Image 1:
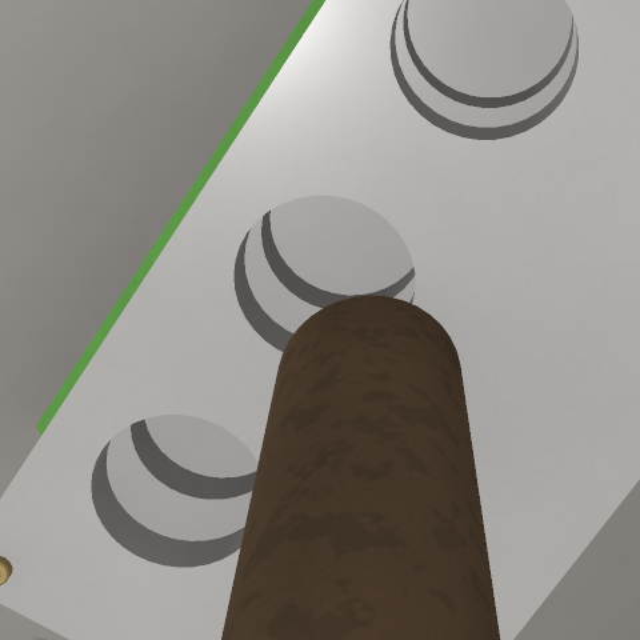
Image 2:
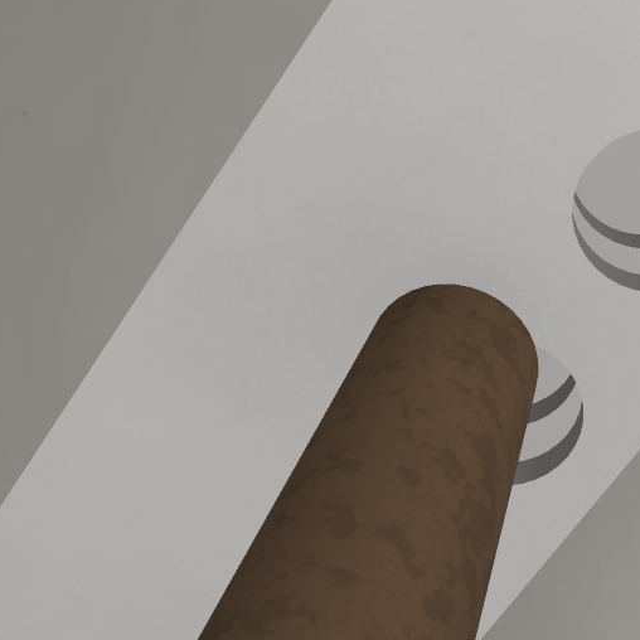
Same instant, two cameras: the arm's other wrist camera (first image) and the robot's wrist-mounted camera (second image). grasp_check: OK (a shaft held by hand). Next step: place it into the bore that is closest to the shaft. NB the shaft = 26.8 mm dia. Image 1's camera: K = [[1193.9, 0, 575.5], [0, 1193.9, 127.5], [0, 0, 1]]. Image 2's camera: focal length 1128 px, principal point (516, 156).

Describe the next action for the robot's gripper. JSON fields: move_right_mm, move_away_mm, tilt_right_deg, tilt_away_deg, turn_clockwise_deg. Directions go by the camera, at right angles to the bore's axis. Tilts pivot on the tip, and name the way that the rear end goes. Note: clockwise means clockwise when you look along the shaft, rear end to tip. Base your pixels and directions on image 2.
{"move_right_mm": 8.7, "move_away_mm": 11.9, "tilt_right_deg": 6, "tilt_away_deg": -3, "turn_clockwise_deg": 0}
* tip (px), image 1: (370, 381)
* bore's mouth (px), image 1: (325, 280)
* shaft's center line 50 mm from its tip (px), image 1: (364, 579)
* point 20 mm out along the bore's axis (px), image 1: (301, 337)
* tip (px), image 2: (452, 363)
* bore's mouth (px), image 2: (501, 413)
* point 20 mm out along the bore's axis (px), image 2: (495, 481)
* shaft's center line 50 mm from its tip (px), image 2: (368, 576)
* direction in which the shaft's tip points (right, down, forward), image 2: [0.14, -0.31, 0.94]
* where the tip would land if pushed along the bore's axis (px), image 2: (456, 341)
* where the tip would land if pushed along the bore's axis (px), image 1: (376, 358)
